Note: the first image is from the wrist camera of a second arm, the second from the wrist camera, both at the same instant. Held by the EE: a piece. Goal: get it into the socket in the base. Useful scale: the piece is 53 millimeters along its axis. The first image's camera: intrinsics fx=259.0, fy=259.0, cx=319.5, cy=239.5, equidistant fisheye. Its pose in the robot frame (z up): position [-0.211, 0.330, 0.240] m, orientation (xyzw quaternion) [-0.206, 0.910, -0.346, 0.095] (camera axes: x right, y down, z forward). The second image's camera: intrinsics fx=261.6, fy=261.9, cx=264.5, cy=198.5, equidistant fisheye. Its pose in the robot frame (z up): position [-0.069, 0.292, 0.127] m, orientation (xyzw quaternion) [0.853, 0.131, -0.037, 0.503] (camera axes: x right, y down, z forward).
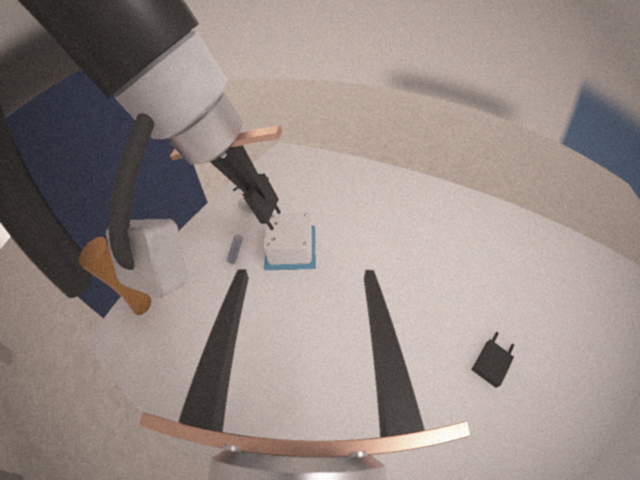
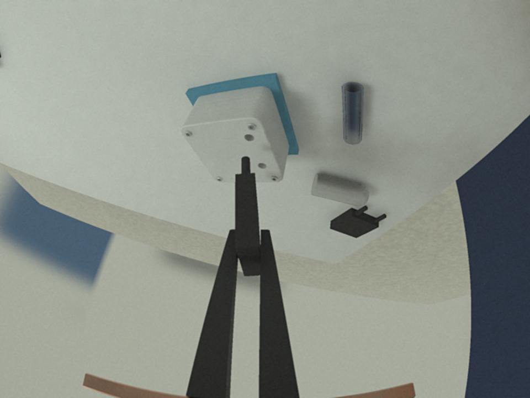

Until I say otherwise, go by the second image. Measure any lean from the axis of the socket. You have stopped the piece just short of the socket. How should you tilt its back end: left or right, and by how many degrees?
Left, 13.4°

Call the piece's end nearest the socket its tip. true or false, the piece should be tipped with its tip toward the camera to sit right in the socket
true

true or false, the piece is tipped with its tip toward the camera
false

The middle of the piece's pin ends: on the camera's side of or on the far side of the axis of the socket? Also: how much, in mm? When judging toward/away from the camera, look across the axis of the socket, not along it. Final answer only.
4.4 mm to the far side

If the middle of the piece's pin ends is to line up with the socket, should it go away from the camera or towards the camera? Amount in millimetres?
4.4 mm towards

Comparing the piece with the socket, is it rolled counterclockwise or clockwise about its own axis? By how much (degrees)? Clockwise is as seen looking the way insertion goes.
14.8° clockwise

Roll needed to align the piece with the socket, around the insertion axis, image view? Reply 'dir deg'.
ccw 14.8

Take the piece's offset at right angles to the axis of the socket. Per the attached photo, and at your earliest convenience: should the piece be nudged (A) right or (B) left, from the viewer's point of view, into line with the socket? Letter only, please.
A

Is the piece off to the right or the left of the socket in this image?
The left
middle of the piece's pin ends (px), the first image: x=276, y=220
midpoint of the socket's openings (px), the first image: x=274, y=230
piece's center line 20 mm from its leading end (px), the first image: x=268, y=208
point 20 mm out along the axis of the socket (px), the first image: x=271, y=218
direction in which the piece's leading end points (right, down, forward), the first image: [0.30, 0.62, 0.72]
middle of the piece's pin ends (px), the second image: x=247, y=173
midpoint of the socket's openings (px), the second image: x=256, y=152
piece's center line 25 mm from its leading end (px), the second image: x=248, y=211
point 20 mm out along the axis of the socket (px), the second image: x=248, y=181
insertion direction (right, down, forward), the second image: [0.19, -0.85, 0.49]
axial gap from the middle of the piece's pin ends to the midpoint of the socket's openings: 12.5 mm
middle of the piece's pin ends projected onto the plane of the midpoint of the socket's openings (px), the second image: x=252, y=156
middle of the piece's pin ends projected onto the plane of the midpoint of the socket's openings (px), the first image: x=277, y=228
